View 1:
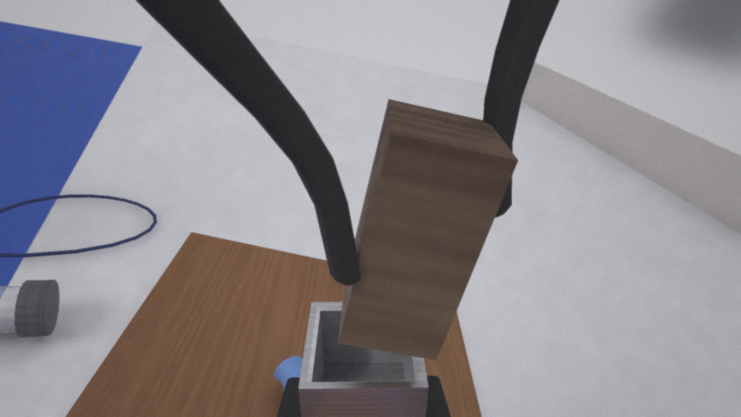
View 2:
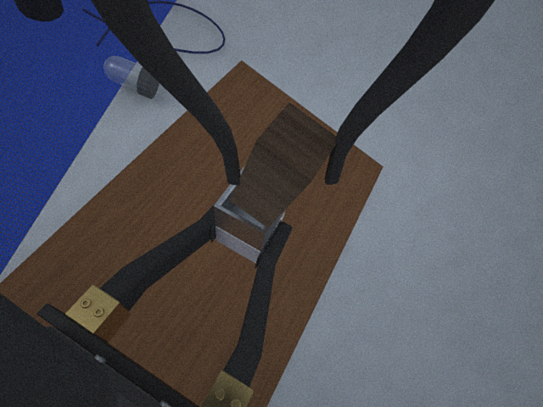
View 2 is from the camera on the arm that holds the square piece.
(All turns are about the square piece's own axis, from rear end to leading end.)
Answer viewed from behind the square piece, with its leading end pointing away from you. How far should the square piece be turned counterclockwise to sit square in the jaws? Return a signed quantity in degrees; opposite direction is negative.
32

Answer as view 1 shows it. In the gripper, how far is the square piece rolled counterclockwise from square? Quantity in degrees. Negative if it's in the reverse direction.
-32

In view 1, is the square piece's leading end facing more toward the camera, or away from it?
away
